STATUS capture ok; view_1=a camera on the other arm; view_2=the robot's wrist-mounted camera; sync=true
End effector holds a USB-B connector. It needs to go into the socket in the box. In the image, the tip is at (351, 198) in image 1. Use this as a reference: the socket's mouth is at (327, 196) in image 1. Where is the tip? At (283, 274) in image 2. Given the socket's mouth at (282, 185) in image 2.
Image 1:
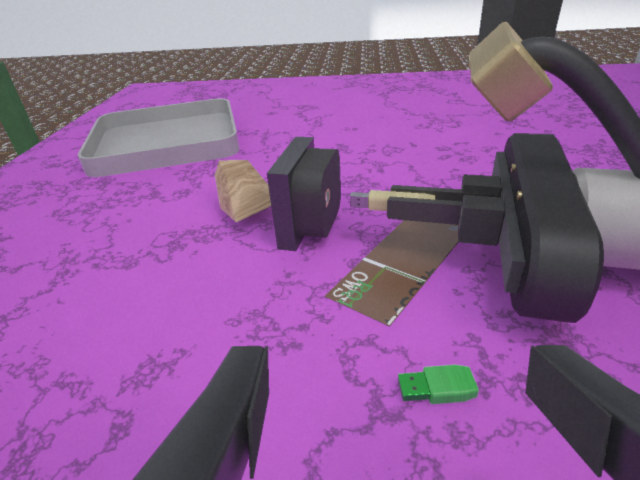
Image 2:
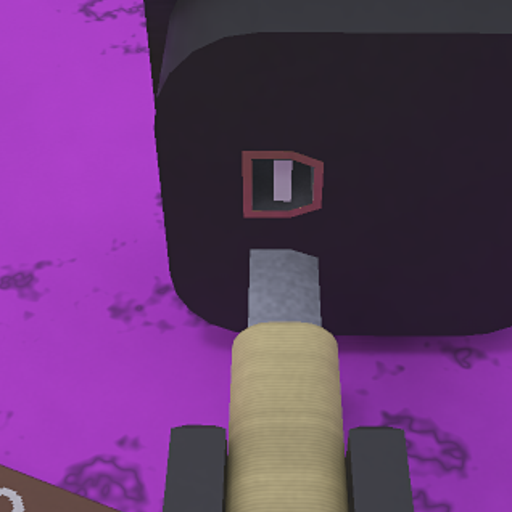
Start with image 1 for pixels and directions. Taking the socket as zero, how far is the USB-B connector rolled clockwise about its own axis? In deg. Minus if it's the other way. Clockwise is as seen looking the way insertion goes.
0
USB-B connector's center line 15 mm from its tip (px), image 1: (374, 200)
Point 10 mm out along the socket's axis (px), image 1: (342, 198)
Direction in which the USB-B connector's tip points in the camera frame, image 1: [-0.96, -0.10, 0.25]
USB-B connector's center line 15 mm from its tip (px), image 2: (284, 381)
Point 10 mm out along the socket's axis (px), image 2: (283, 240)
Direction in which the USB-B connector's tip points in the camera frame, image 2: [0.00, -0.71, 0.70]
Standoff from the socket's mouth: 15.6 mm
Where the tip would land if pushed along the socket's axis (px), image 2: (282, 185)
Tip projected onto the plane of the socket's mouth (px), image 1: (327, 196)
